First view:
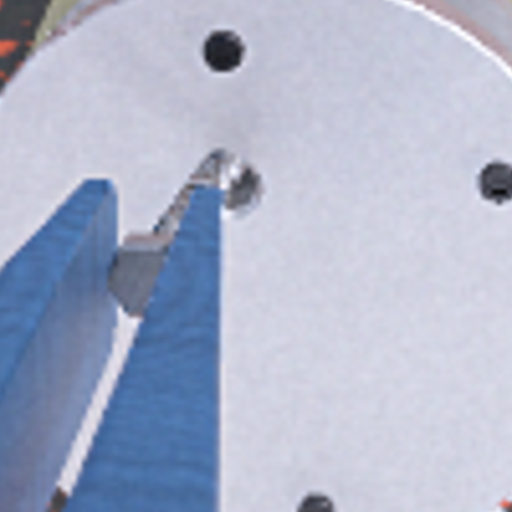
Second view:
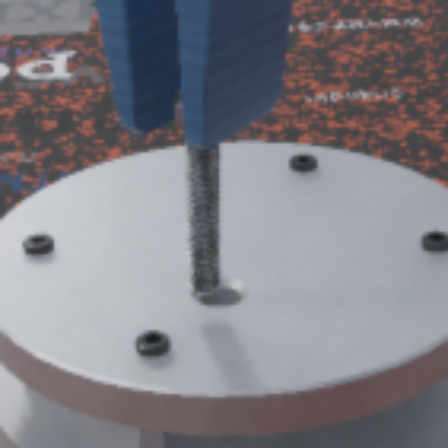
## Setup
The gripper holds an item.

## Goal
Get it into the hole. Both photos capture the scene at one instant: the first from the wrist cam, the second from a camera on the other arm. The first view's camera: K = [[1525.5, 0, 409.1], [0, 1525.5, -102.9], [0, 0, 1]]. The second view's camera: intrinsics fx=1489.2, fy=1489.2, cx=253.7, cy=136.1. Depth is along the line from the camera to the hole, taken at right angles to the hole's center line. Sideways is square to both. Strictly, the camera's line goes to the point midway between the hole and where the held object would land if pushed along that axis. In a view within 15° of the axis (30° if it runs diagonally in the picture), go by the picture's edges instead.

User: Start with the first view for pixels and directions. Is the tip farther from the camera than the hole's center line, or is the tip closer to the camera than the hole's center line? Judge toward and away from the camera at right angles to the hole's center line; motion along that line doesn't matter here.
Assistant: Closer
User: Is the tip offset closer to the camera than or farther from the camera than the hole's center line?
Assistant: Closer
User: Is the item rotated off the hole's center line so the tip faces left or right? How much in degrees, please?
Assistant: 5° right
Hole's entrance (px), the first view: (227, 187)
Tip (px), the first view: (223, 166)
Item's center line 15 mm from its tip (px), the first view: (180, 229)
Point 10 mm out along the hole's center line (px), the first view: (208, 234)
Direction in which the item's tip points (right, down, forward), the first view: [0.13, -0.19, 0.97]
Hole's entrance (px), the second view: (220, 292)
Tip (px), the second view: (203, 286)
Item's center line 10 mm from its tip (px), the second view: (203, 214)
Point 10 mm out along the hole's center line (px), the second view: (217, 218)
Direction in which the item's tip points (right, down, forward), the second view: [-0.01, 0.88, 0.48]
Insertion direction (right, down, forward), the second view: [0.02, 0.91, 0.41]
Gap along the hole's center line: 2 mm
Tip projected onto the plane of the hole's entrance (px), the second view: (204, 304)
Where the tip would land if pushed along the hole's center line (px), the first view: (227, 155)
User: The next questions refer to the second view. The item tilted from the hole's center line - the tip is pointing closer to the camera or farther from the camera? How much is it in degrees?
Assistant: 5° farther
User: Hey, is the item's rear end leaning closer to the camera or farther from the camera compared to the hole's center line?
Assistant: Closer
